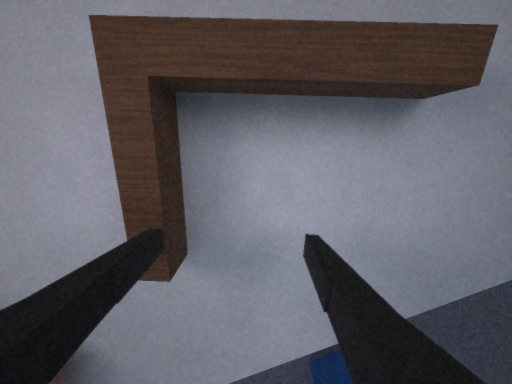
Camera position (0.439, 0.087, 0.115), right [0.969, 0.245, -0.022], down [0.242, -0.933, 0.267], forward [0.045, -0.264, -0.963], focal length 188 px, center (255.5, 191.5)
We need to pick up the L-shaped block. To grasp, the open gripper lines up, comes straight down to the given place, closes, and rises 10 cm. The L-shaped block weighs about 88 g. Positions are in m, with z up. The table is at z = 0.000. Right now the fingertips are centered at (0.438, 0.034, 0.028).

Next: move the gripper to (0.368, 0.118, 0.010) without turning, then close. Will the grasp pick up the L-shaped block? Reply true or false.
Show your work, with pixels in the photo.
Open fingertips: (57, 34) and (210, 37)
Their height above the table: 0.010 m
Way in: a finger hits the L-shaped block at (199, 18).
Answer: false
